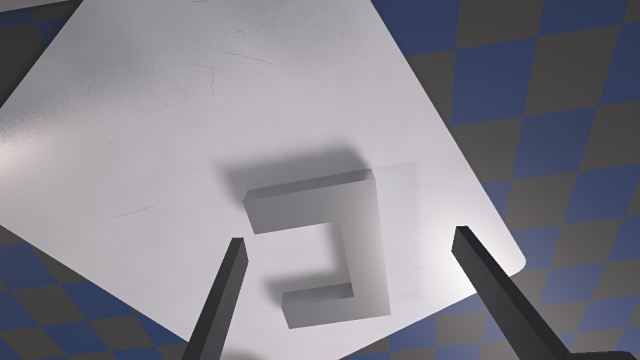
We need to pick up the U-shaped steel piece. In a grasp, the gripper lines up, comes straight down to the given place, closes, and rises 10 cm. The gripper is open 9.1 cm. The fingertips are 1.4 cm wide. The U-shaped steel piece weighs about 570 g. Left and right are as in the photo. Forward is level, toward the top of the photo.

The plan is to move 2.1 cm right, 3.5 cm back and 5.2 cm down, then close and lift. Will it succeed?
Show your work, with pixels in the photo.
Open fingertips: (300, 237) and (437, 230)
Their height above the table: 0.4 cm
Way in: clear.
The fingers overlap it by 0.9 cm from their tips.
Width at the pads: 2.5 cm
Once gripped, the pads press on it head-on.
Weight: about 570 g
Center of mass: (336, 256), 2.3 cm horizontally from the middle of where it's gripped
The pads can hold that.
Answer: Yes.
